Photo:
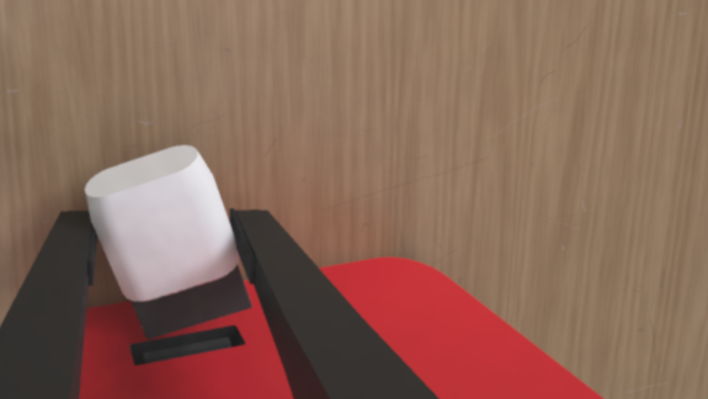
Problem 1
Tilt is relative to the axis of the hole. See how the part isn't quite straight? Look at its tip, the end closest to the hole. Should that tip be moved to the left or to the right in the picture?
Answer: Left
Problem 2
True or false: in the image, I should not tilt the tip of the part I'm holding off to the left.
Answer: False
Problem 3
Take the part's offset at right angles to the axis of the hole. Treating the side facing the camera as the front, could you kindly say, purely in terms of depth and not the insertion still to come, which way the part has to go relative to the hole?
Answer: Toward the front
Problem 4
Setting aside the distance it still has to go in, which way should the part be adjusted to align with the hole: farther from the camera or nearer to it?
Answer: Nearer
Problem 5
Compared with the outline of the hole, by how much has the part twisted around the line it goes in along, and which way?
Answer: Clockwise, 10°.
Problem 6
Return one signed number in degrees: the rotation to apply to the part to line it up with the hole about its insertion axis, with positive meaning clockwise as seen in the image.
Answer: -10
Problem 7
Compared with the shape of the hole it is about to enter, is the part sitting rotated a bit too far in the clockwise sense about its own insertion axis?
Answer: Yes
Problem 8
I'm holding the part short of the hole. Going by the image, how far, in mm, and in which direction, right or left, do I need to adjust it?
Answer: 2.6 mm, left
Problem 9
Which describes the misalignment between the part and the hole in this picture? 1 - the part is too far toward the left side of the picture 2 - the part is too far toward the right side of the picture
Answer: 2
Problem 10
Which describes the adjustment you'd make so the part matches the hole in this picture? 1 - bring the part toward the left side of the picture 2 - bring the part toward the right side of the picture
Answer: 1
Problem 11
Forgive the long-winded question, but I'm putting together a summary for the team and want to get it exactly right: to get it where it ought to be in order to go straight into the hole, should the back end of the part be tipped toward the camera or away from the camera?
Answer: Away
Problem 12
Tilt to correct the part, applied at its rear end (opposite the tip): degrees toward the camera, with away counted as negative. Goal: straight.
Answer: -6°
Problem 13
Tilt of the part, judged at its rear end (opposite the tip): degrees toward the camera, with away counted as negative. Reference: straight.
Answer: 6°
